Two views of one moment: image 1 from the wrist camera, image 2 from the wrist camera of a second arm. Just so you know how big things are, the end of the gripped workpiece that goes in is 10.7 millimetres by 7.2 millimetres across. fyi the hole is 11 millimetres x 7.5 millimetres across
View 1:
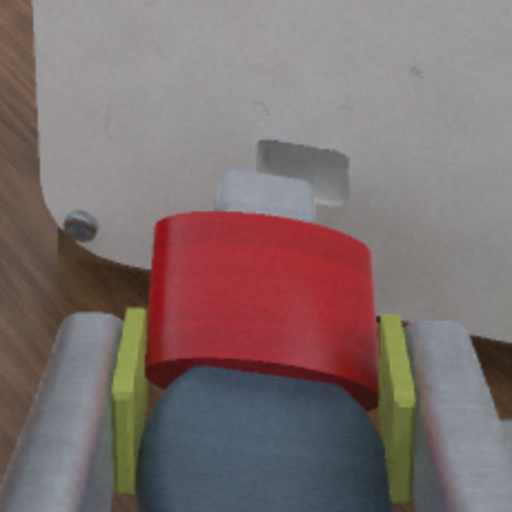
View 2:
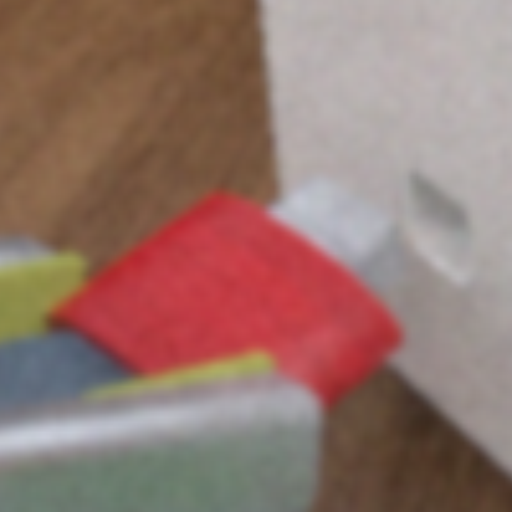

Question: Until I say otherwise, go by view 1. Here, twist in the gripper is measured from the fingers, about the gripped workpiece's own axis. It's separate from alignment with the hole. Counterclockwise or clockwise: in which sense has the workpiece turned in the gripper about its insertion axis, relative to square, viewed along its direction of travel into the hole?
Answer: Clockwise

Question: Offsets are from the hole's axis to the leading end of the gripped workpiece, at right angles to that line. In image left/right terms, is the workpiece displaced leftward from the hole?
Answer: Yes

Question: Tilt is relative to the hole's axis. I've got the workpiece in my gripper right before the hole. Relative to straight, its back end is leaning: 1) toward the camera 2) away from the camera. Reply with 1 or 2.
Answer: 2

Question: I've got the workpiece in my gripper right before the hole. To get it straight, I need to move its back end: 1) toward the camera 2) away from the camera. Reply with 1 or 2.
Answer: 1

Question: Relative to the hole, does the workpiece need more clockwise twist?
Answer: No.

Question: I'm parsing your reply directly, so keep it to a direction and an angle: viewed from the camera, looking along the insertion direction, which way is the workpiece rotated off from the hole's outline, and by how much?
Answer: clockwise 12°

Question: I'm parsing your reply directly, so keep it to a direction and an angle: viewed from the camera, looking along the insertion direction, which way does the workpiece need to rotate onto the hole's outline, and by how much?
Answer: counterclockwise 12°

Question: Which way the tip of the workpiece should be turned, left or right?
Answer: It should be turned to the right.

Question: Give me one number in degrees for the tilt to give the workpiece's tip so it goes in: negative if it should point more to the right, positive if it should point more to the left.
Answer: -15°

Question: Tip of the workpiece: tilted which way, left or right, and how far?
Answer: 15° to the left
